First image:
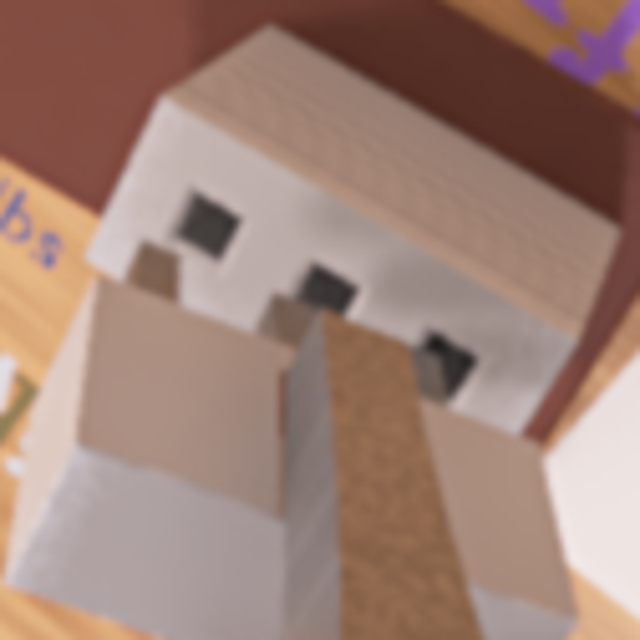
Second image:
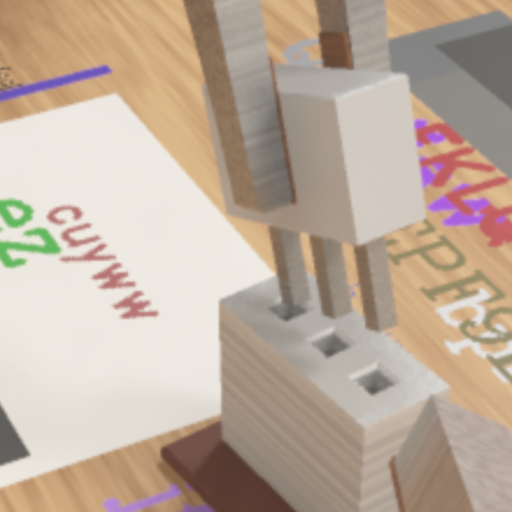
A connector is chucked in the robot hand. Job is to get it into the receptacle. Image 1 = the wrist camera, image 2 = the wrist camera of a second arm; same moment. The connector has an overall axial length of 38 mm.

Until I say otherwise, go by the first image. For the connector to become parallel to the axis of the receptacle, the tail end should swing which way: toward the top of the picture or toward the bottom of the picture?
Up
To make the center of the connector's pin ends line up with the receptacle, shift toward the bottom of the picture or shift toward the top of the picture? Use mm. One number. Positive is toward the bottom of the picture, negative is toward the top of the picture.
1
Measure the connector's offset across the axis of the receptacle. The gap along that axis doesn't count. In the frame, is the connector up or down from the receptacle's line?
It's up from the line in the frame.
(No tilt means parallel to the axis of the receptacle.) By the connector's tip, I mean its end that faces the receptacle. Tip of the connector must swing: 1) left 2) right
2
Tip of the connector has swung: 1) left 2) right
1
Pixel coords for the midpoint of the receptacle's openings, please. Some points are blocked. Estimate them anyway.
(323, 299)
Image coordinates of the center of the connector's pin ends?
(284, 315)
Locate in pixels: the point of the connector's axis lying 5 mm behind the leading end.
(285, 347)
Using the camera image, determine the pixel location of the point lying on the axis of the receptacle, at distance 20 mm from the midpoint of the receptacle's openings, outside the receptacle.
(254, 384)
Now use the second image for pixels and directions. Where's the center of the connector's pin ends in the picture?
(337, 313)
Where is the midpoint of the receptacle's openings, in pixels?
(330, 341)
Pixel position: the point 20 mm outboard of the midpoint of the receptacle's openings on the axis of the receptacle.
(334, 240)
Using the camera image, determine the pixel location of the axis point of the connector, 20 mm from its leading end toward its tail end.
(317, 193)
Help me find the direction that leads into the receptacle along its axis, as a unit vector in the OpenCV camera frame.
[0.02, 0.68, 0.74]
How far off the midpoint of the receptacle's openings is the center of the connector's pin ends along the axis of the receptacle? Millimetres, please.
7 mm
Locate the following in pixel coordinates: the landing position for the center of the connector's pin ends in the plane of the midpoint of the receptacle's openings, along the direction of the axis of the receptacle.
(336, 346)
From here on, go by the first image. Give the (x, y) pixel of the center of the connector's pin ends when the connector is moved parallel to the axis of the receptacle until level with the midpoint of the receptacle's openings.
(307, 288)
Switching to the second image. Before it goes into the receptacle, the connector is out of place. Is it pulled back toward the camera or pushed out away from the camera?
Pulled back
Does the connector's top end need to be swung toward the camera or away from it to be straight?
The top end needs to be swung toward the camera.
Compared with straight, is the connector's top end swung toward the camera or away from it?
The top end is swung away from the camera.
